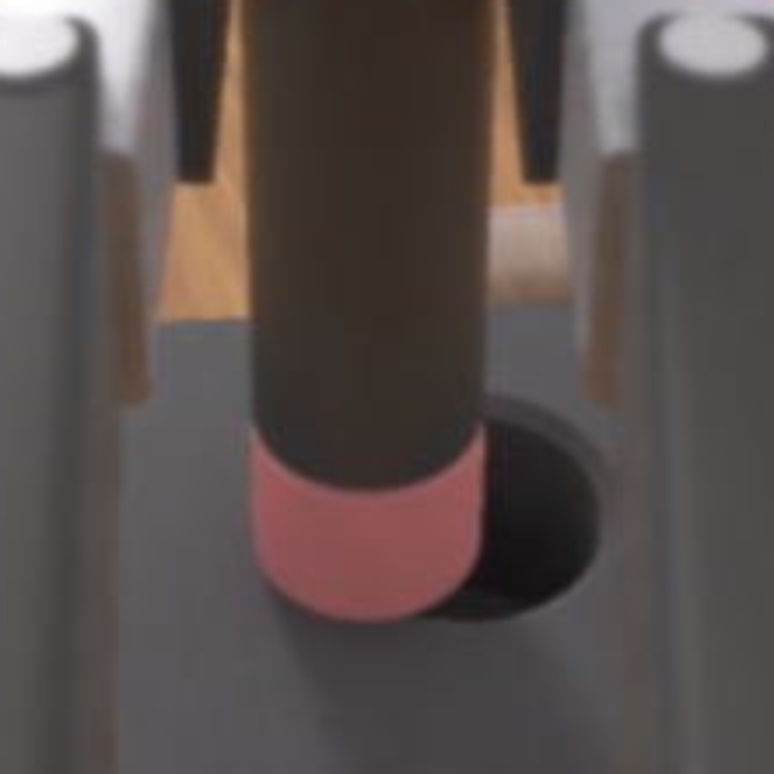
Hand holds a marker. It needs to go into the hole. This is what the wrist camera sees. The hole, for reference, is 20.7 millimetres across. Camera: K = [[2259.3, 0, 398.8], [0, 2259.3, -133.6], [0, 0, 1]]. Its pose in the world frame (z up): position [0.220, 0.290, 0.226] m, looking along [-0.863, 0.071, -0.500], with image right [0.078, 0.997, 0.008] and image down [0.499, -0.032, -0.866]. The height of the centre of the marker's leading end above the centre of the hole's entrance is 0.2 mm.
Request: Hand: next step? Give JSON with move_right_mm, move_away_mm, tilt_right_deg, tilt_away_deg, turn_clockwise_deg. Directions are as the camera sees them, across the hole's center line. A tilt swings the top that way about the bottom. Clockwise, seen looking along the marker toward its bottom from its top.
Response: {"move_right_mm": 7.1, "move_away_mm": 4.3, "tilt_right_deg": 0, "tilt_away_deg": 0, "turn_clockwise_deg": 0}

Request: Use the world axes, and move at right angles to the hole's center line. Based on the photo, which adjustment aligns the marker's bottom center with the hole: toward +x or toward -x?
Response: -x

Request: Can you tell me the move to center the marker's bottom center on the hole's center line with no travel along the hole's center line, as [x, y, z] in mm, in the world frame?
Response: [-3.6, 7.4, 0.0]
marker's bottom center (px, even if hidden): x=367, y=541
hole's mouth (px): x=464, y=500
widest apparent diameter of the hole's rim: 279 px
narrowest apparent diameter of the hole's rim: 207 px
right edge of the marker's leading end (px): x=465, y=543
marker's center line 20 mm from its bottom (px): x=367, y=331
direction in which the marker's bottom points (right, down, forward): [-0.01, 0.87, 0.50]
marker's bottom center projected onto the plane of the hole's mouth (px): x=367, y=543
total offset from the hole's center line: 0.83 cm
